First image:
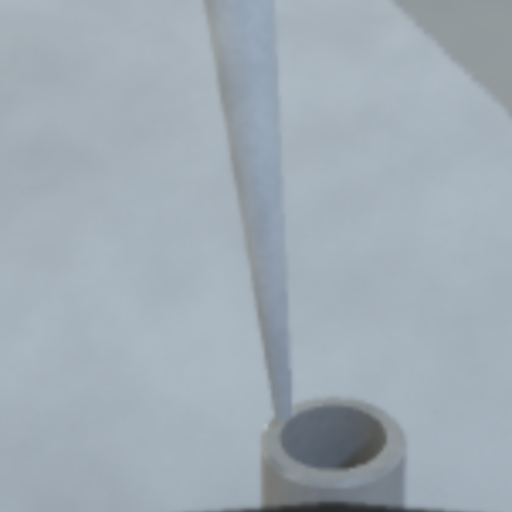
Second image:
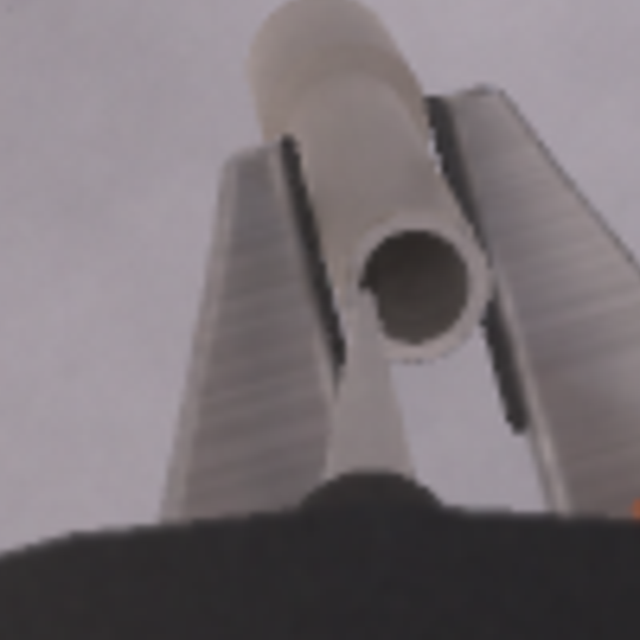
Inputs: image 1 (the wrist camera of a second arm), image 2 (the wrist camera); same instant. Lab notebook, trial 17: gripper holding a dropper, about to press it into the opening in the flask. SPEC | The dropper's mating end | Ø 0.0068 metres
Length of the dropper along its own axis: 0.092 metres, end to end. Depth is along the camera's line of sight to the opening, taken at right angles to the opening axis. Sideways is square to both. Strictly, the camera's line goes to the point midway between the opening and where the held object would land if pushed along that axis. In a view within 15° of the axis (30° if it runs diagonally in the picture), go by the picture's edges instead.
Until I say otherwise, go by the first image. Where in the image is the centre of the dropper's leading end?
[283, 416]
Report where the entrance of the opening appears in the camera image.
[333, 436]
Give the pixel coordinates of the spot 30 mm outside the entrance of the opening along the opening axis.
[333, 63]
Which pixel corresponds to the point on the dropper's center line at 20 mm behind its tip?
[257, 170]
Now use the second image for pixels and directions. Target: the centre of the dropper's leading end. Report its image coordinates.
[365, 300]
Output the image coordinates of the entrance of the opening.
[414, 286]
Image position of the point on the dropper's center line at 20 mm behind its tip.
[367, 391]
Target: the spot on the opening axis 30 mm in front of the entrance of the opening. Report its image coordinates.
[474, 427]
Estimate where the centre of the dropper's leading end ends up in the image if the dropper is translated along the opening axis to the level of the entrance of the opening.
[363, 294]
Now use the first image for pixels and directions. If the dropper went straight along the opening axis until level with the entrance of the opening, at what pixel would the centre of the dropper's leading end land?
[284, 432]
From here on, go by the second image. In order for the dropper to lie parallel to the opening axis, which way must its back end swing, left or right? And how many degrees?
5 degrees right
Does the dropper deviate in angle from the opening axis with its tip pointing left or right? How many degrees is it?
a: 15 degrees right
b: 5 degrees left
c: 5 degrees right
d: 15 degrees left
c
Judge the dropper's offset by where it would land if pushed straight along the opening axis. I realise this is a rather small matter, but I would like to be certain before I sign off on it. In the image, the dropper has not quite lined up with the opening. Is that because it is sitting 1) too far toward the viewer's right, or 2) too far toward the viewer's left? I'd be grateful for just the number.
2
